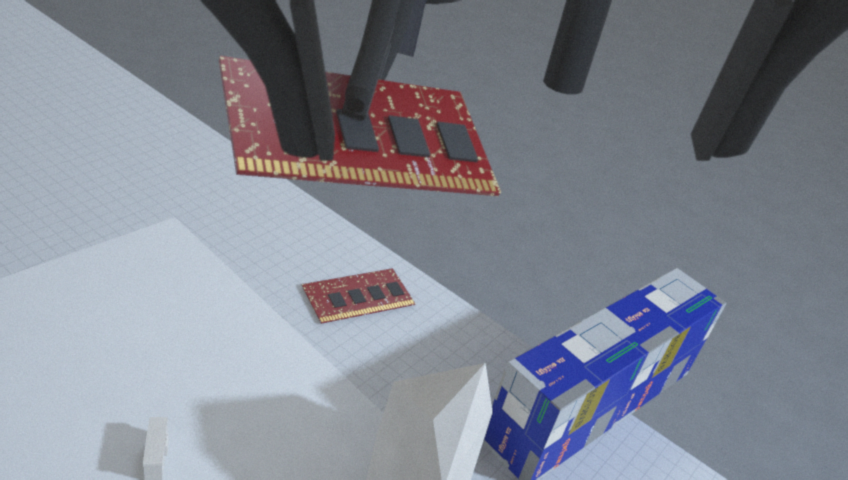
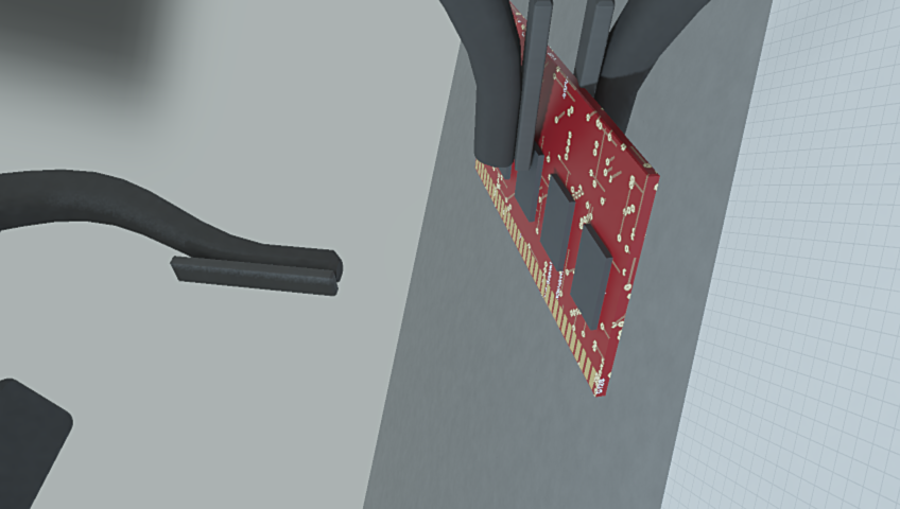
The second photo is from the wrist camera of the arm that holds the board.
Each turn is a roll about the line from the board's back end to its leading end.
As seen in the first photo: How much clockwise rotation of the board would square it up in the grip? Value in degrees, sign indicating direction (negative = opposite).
-14
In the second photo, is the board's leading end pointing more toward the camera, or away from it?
away
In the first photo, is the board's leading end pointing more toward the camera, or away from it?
toward
